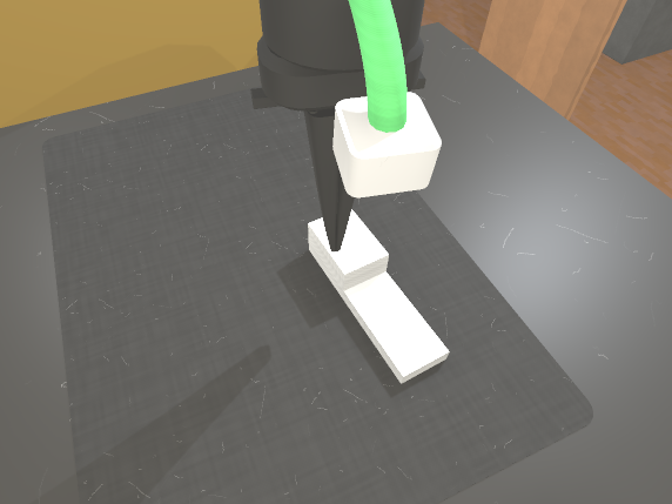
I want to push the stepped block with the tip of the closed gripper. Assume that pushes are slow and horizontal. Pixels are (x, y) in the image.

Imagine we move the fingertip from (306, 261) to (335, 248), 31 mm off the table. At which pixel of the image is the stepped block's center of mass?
(360, 274)

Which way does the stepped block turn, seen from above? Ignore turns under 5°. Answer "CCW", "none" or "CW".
CW
